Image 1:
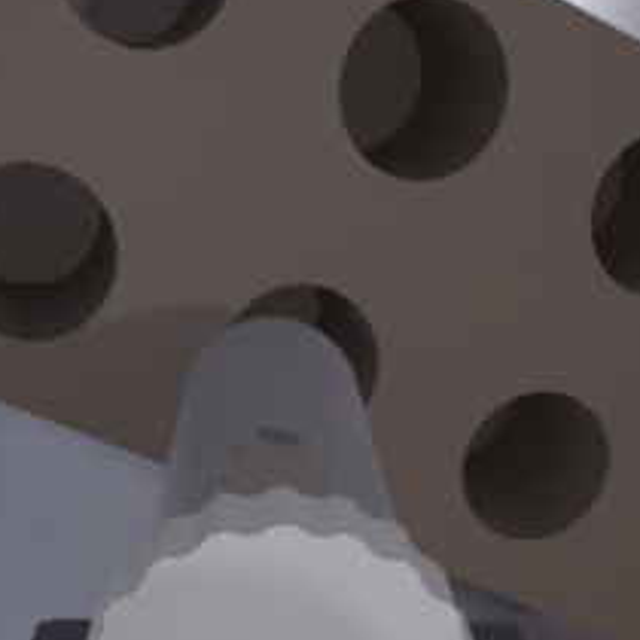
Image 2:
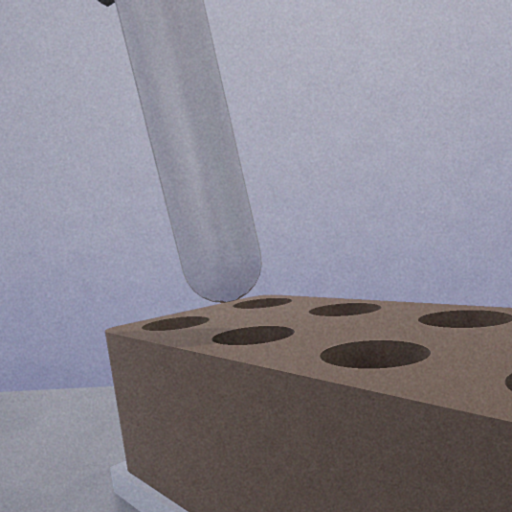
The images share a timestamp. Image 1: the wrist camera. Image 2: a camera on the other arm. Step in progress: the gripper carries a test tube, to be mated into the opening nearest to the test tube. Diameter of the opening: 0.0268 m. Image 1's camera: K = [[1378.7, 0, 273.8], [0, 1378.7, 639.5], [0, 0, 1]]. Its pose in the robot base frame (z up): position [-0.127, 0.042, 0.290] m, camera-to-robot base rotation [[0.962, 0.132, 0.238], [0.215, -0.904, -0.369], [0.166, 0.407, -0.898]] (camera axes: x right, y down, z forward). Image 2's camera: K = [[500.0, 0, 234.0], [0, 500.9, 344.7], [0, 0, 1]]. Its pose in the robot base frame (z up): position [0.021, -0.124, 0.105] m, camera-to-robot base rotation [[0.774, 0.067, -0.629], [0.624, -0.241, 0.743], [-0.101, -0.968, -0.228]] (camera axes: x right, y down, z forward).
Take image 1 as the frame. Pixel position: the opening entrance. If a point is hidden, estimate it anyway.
[299, 367]
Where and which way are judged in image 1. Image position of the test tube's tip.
[270, 387]
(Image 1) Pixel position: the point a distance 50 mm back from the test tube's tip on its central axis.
[273, 479]
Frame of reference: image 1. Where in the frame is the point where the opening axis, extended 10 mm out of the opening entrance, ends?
[310, 382]
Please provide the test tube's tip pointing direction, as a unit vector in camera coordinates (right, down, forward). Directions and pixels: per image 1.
[-0.01, -0.40, 0.92]
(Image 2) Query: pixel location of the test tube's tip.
[231, 301]
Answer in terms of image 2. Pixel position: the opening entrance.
[252, 334]
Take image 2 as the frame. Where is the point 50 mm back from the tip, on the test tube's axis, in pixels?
[193, 143]
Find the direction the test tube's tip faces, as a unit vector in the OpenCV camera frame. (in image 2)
[0.23, 0.96, 0.14]
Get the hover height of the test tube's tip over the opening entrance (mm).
11.2 mm
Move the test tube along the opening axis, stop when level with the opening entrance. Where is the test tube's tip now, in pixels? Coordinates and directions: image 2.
[234, 334]
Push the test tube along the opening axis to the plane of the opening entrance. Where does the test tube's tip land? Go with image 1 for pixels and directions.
[259, 370]
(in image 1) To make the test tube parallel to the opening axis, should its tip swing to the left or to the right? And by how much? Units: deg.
left, 9 degrees
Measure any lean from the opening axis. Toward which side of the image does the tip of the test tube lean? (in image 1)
Right
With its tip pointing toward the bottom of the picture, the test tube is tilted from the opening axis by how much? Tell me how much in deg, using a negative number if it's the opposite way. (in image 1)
1
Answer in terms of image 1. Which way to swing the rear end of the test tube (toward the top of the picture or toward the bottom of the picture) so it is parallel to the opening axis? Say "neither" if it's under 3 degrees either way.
neither
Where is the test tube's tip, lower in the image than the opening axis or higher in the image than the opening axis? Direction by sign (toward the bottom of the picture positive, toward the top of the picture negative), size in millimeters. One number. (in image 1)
0.2
